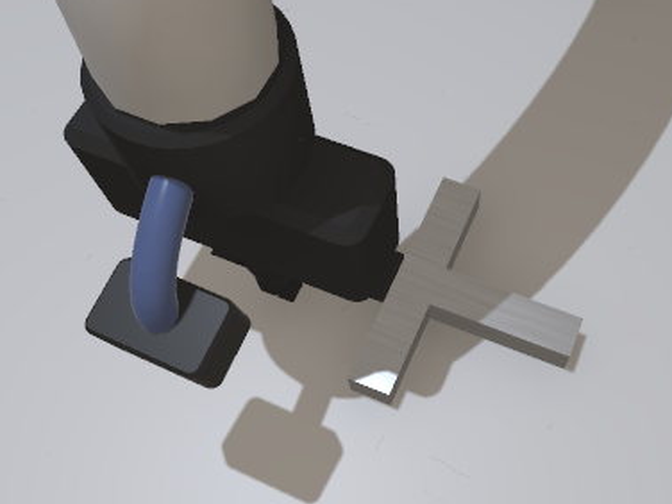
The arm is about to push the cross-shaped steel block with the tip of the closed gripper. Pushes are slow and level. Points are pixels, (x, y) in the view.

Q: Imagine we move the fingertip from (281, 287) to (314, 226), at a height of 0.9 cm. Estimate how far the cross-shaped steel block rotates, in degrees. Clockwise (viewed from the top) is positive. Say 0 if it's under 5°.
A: 18

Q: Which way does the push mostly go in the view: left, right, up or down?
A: up
